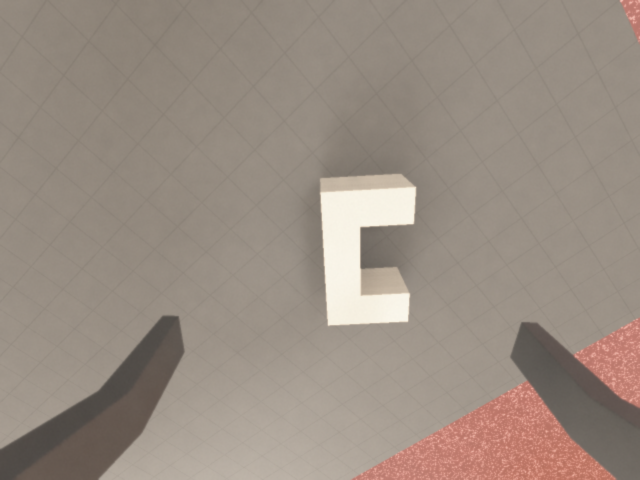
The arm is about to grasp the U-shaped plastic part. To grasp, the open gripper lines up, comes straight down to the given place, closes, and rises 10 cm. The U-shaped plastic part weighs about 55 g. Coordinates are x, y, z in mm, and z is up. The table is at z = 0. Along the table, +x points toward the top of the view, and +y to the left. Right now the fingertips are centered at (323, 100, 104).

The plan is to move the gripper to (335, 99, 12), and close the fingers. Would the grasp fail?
No.

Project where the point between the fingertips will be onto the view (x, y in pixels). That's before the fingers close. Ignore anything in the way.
(337, 196)

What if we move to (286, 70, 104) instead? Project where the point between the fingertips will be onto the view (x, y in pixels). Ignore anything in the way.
(444, 433)

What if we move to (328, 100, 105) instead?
(351, 323)

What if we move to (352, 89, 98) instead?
(398, 223)

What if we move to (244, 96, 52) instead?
(344, 394)

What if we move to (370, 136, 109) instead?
(171, 157)

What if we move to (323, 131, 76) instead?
(251, 282)
